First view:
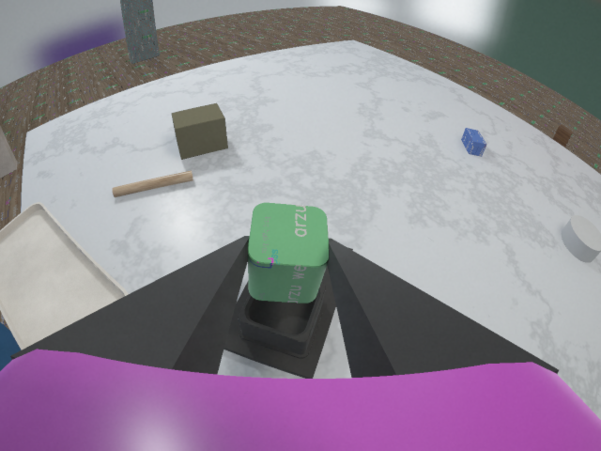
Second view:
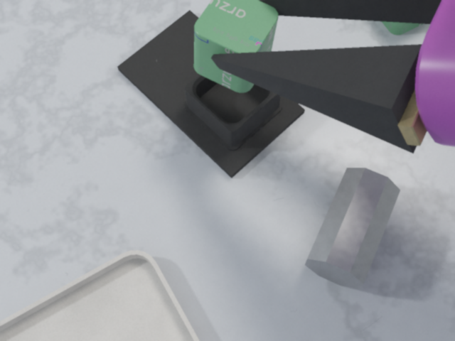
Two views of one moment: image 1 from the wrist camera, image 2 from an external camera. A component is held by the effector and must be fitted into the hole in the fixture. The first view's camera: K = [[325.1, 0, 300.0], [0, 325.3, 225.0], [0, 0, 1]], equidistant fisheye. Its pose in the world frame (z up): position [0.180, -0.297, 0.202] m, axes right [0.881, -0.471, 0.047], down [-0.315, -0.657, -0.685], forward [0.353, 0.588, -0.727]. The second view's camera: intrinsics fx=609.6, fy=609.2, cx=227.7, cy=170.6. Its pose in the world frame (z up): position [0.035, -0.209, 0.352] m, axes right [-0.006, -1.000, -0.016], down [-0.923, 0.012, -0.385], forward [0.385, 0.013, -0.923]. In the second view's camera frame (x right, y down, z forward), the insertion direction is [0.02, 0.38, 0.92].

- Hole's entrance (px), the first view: [283, 301]
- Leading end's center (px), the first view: [283, 272]
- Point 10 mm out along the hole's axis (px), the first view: [283, 293]
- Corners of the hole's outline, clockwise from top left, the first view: [266, 270], [320, 286], [302, 336], [244, 316]
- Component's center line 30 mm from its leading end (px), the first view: [288, 238]
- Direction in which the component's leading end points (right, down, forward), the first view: [-0.12, 0.65, 0.75]
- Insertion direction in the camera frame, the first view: [-0.05, 0.68, 0.73]
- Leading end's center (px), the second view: [232, 60]
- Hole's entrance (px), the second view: [232, 88]
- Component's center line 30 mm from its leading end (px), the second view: [236, 26]
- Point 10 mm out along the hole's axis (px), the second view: [232, 80]
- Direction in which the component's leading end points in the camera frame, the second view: [-0.06, 0.42, 0.90]
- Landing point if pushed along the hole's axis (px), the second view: [233, 88]
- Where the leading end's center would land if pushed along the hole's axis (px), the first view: [283, 301]

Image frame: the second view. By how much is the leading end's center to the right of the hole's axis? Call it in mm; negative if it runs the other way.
0

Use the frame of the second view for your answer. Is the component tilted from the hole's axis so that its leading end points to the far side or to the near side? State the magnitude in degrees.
Near side, 3°

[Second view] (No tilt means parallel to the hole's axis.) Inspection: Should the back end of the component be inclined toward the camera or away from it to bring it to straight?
The back end should be inclined 3° toward the camera.

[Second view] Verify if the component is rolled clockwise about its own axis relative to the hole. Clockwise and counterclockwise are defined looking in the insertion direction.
No

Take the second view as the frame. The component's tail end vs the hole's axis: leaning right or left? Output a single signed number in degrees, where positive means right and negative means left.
4

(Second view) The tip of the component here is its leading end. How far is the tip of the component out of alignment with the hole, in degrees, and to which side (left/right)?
4 degrees, left

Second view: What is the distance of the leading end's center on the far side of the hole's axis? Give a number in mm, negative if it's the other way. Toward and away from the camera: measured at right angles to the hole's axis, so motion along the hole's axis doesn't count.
0
